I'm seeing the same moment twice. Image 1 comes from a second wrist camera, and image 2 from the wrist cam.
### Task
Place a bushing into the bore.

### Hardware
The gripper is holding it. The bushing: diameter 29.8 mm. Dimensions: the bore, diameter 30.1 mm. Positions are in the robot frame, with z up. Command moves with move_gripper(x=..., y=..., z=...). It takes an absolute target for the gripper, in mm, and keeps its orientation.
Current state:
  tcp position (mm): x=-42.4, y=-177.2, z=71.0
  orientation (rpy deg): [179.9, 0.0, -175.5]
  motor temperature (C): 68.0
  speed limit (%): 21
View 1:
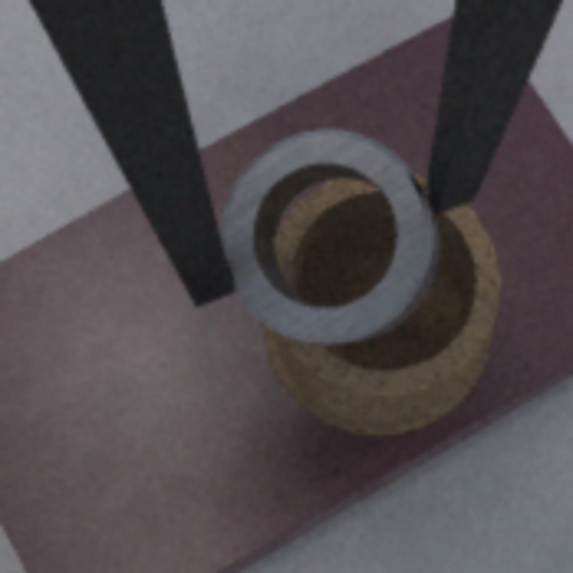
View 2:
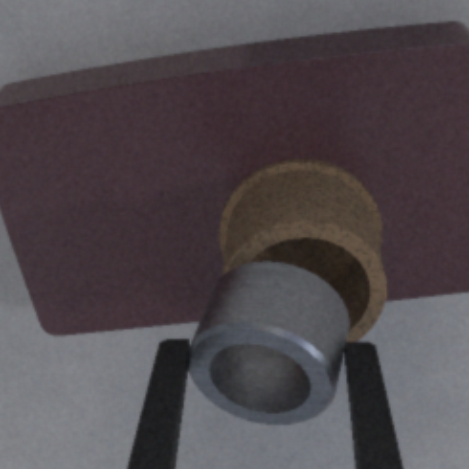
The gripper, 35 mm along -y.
move_gripper(x=-42.4, y=-212.2, z=71.0)
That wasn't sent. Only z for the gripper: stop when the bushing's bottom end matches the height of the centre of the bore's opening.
move_gripper(x=-42.4, y=-177.2, z=57.2)
